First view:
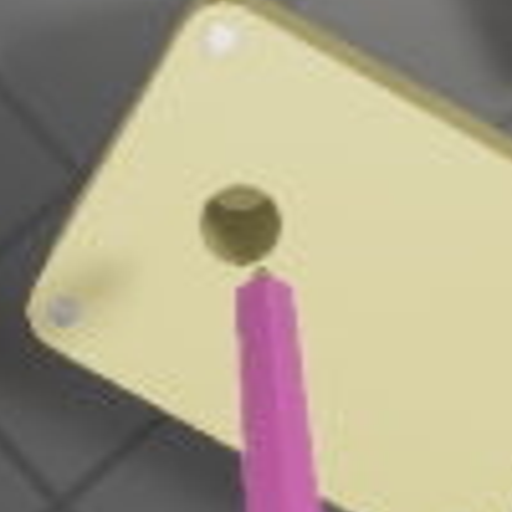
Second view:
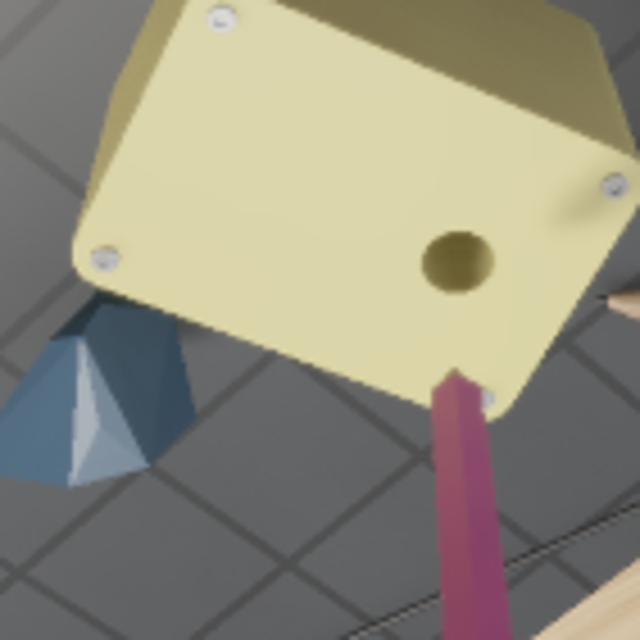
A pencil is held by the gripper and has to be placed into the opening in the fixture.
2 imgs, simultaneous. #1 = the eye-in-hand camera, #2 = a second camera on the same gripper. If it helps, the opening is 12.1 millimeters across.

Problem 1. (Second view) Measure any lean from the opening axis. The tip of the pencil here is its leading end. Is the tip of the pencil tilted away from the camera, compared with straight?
Yes
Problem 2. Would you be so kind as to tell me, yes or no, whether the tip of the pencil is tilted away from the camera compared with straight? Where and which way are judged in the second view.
Yes
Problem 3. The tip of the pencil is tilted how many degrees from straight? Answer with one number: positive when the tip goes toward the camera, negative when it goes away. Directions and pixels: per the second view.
-12°
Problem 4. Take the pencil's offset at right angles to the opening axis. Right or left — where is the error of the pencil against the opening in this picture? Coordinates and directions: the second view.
Left
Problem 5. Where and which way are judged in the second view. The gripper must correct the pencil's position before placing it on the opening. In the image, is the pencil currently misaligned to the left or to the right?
To the left
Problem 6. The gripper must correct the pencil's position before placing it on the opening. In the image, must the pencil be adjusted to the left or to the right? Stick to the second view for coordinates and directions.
To the right
